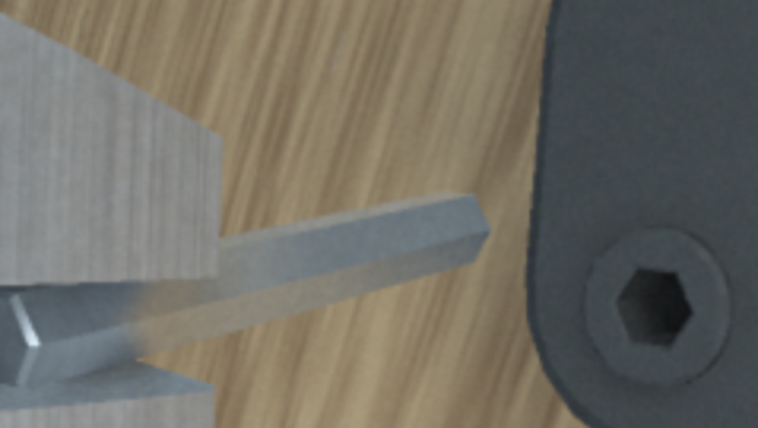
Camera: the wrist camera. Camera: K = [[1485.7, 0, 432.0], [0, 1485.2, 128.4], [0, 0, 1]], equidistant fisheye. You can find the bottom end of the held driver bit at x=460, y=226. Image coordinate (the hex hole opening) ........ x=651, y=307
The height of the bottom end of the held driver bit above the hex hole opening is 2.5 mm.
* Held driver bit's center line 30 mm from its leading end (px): x=112, y=311
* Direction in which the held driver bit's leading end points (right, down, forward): [0.54, -0.08, 0.84]
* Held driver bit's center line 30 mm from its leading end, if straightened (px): x=107, y=245
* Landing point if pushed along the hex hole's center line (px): x=481, y=224

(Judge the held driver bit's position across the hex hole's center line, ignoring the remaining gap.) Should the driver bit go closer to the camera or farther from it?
Closer

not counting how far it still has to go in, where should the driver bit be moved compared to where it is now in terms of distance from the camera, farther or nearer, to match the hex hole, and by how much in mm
nearer, 11 mm

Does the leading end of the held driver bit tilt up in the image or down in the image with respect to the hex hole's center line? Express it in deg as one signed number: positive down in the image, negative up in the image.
-6

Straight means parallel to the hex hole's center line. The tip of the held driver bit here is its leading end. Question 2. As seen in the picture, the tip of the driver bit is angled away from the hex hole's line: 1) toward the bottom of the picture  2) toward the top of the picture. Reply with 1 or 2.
2
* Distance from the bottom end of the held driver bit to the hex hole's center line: 13 mm
